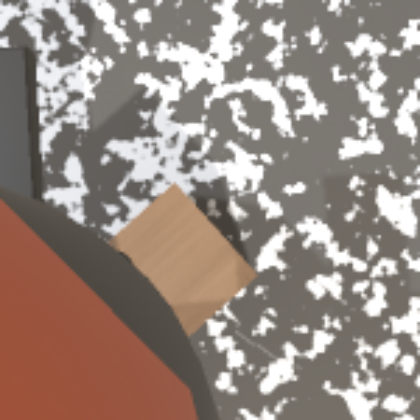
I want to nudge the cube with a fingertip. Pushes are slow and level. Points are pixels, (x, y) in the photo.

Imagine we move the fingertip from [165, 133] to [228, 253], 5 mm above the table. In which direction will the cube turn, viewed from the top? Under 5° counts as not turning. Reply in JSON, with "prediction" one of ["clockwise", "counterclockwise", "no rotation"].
{"prediction": "clockwise"}
